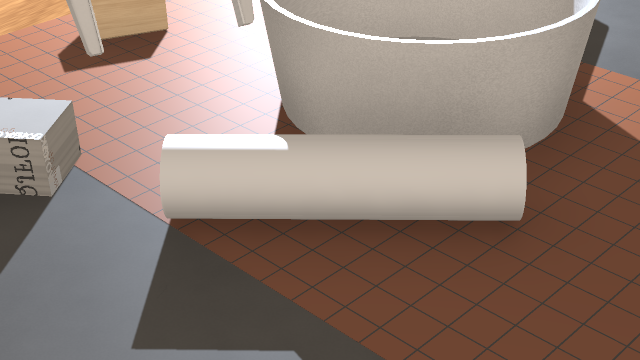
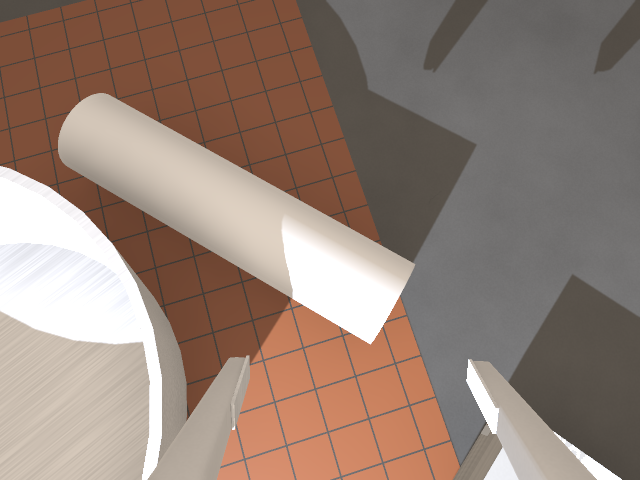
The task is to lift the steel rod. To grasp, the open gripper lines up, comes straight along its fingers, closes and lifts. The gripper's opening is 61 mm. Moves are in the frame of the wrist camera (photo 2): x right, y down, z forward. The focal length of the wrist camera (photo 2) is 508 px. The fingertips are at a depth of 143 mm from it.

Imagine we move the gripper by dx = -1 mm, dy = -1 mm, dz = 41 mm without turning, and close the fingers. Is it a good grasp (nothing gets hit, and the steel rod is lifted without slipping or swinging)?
No
